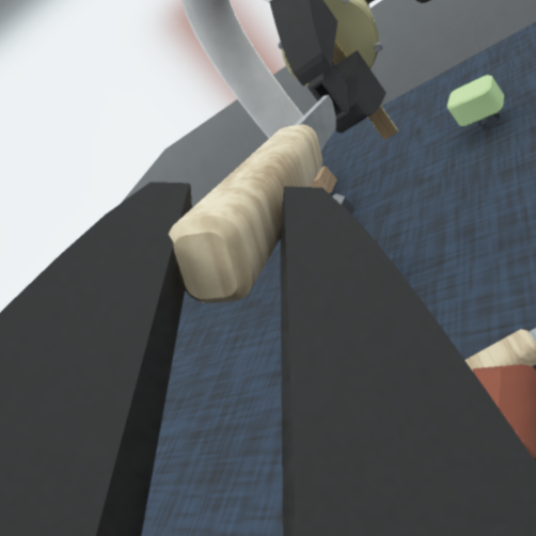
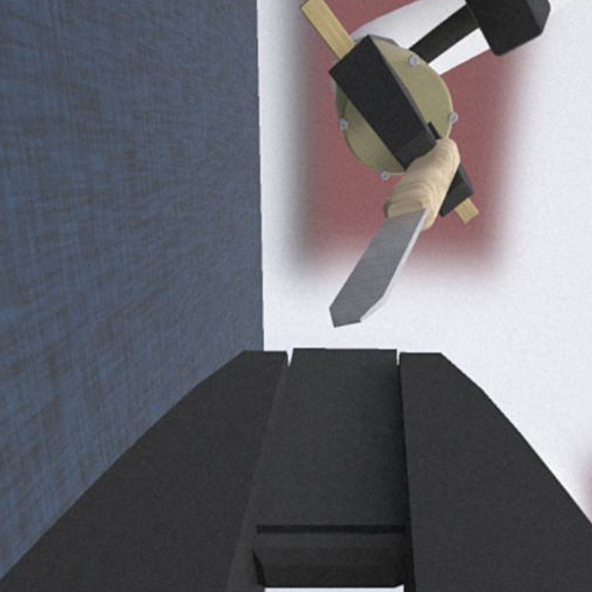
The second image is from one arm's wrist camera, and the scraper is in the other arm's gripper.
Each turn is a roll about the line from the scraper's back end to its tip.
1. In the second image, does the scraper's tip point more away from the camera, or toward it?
toward
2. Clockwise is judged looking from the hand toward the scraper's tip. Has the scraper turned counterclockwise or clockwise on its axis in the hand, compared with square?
counterclockwise
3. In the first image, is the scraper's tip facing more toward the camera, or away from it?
away
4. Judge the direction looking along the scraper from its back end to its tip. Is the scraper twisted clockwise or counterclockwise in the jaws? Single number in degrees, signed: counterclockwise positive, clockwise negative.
+16.7
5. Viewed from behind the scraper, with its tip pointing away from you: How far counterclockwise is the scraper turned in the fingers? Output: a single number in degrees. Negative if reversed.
+16.7
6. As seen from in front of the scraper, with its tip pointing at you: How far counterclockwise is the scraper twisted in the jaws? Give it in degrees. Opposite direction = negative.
-16.7
